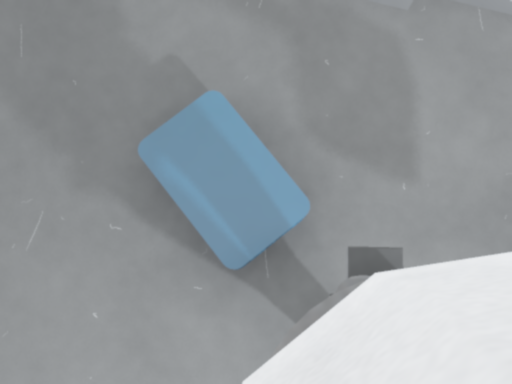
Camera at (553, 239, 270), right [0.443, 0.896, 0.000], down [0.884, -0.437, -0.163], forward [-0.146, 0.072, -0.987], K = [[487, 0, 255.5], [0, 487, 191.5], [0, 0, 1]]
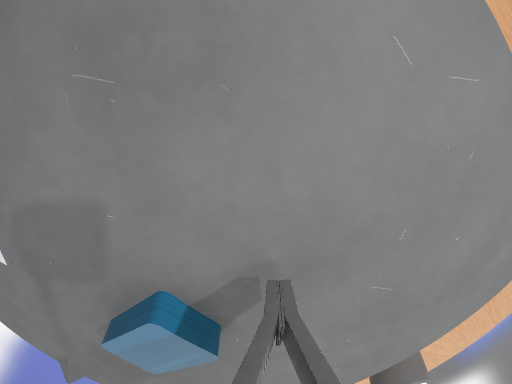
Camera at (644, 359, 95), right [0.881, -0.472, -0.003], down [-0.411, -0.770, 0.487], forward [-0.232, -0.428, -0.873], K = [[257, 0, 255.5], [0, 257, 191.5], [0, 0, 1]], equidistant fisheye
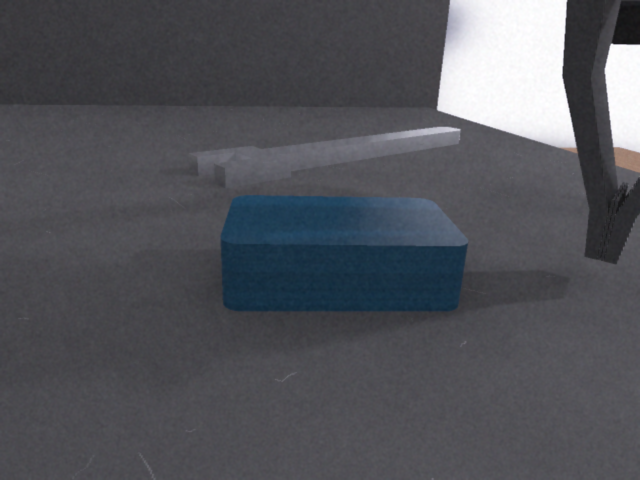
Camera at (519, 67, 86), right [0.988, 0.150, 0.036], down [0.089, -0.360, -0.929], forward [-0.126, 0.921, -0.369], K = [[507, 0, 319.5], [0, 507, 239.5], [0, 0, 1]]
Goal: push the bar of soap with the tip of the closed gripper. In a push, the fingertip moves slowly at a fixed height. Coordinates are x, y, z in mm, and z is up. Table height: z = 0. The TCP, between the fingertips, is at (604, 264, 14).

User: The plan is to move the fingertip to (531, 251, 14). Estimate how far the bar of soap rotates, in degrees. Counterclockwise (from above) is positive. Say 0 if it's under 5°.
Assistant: 0

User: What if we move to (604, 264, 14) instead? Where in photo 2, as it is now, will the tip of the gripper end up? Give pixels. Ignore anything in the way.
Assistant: (276, 293)

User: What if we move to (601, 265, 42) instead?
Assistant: (272, 341)

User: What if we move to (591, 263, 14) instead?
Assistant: (253, 301)

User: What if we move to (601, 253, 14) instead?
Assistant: (280, 305)

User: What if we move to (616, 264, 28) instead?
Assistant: (301, 308)
